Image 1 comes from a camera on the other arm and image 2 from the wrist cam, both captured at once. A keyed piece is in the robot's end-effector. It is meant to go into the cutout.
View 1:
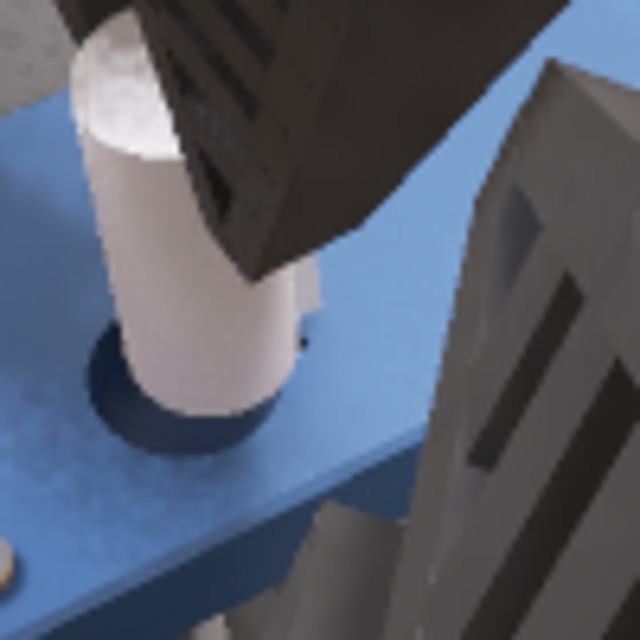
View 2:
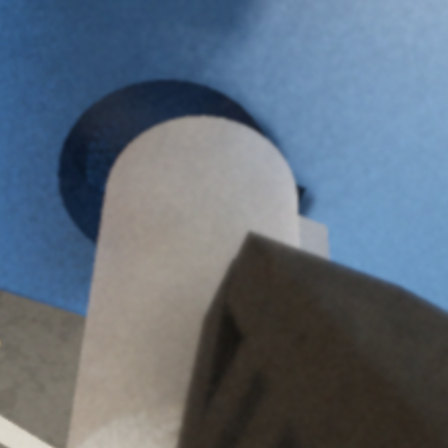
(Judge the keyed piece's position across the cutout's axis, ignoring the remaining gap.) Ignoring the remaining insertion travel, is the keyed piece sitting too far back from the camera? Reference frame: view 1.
Yes.
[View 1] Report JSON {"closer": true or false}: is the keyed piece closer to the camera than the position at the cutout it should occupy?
{"closer": false}
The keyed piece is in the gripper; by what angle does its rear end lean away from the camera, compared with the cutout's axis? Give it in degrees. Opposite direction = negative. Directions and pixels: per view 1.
-1
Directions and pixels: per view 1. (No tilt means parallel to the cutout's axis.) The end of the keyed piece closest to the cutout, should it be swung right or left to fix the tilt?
It should be swung left.
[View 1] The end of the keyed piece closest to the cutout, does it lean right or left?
It leans right.
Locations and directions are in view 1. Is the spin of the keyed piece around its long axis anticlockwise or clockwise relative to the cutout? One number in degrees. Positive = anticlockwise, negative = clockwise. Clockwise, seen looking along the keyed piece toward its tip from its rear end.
0
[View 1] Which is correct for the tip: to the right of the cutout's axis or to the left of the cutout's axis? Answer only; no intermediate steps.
Right
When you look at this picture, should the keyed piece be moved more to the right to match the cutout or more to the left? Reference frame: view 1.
left
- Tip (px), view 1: (212, 342)
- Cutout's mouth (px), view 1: (184, 374)
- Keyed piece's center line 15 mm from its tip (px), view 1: (189, 202)
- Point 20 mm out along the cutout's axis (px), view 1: (174, 179)
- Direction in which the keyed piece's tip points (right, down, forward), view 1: [0.06, 0.57, 0.82]
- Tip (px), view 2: (200, 203)
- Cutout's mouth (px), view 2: (165, 176)
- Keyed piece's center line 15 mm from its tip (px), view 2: (193, 352)
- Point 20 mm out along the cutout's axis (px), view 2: (173, 391)
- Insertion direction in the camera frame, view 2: [0.01, -0.59, 0.80]
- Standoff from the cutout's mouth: 2 mm
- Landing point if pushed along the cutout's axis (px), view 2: (199, 186)
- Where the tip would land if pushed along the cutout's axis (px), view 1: (213, 359)
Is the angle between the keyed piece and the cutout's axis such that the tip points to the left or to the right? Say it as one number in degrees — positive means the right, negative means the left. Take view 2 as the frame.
3
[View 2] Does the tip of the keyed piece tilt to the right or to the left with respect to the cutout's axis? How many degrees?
Right, 3 degrees
